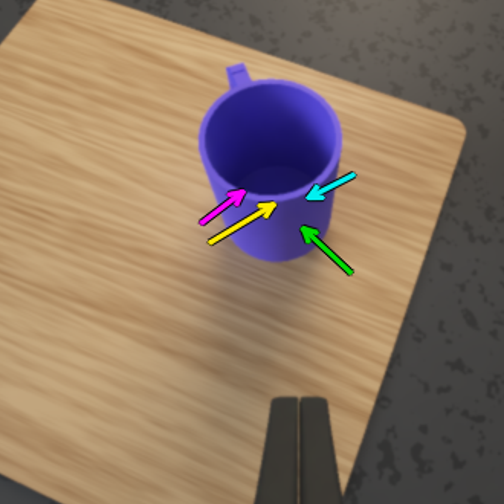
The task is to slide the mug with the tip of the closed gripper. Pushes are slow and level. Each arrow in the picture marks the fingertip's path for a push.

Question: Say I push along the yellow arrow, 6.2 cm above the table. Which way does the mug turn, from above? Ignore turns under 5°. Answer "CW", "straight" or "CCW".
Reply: CCW
